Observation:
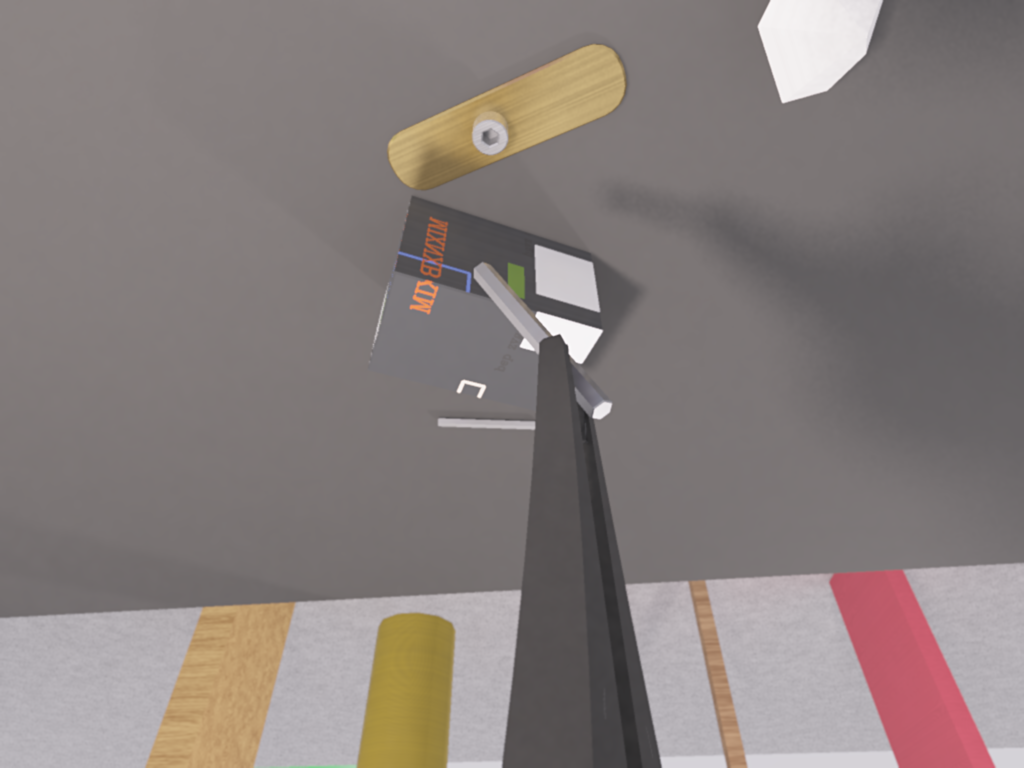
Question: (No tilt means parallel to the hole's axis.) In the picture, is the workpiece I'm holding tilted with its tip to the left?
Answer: Yes

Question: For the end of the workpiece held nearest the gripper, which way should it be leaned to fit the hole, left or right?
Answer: left

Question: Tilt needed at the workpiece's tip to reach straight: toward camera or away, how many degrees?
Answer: Toward, 5°

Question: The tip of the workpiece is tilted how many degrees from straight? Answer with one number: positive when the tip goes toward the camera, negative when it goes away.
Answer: -5°

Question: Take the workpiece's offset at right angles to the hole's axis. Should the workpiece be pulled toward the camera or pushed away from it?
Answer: pushed
